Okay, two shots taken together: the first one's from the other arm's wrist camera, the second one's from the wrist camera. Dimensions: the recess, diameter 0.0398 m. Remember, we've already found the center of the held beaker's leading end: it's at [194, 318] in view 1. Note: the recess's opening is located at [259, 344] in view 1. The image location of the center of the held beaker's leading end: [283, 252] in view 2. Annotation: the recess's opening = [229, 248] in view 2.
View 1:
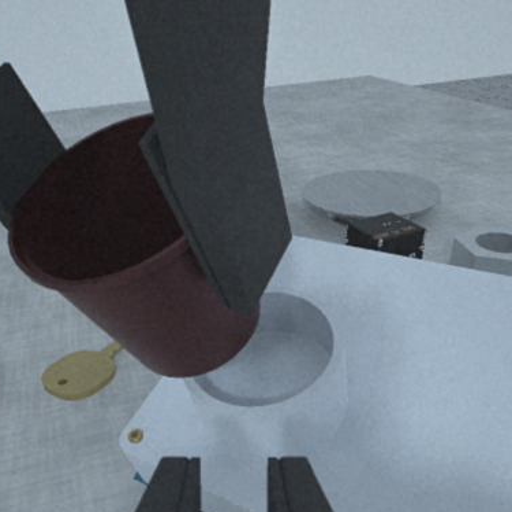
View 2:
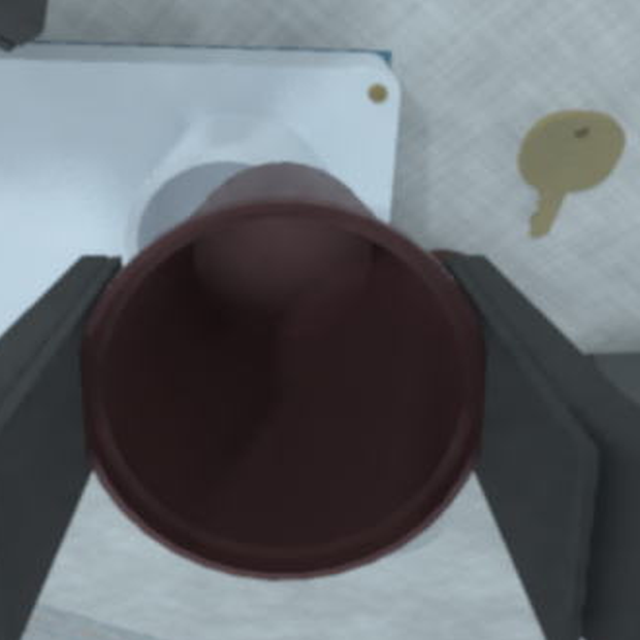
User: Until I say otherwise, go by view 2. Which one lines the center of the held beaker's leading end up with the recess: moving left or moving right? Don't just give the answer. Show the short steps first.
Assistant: Leading end at [283, 252], recess at [229, 248]
Gap along the axis ≈ 14.5 mm
Pushed straight in, it lands at [285, 216]
Its miss has a component of 50.3 px right
Scale that way ≈ 4.74 px/mm
Offset = 50.3 / 4.74 = 10.6 mm
Answer: Left
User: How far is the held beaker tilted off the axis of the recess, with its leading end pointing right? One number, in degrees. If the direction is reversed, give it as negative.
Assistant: -1
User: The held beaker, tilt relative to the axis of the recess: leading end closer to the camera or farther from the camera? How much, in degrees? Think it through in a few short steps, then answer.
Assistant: If it were straight, the held beaker would be seen about 31° from end-on
It's seen about 23° from end-on
Its back end leans 31 - 23 = 8° closer to the camera, so its leading end points farther from the camera
Answer: Farther, 8°
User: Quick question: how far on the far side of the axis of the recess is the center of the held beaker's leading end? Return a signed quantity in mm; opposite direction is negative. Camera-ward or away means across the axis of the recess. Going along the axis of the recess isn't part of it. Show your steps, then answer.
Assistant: View 2: leading end at [283, 252], recess at [229, 248]
View 1: leading end at [194, 318], recess at [259, 344]
Let g be the gap along the axis, d the offset away from view 2's camera, and s the offset to the right in view 2
s ≈ 10.6 mm
In view 2 it looks -1.3 mm out along the axis: 0.52 g + 0.85 d - 0.07 s = -1.3
In view 1 it looks -14.2 mm across the axis (right is positive): 0.72 d - 0.69 s = -14.2
Solving: g = 14.6 mm, d = -9.6 mm
Answer: -9.6
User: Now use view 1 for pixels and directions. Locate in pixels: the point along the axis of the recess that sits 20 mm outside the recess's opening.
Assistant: [245, 290]
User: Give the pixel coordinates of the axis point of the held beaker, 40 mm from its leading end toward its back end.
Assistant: [121, 197]
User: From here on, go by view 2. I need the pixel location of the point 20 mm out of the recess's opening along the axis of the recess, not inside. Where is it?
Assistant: [215, 306]
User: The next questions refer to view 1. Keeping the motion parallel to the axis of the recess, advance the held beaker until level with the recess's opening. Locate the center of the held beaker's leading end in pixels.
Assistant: [207, 354]
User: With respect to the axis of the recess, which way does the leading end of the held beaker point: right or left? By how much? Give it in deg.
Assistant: Right, 7°
